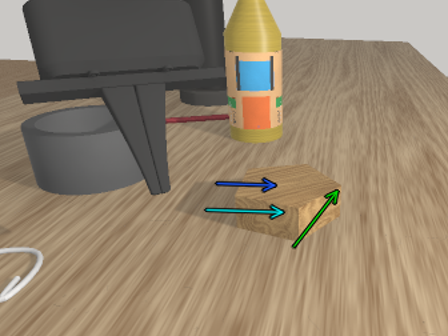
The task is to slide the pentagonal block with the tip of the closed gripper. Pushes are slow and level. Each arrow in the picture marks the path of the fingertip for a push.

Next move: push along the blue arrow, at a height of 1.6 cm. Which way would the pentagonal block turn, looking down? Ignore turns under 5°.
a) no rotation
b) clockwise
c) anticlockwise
b
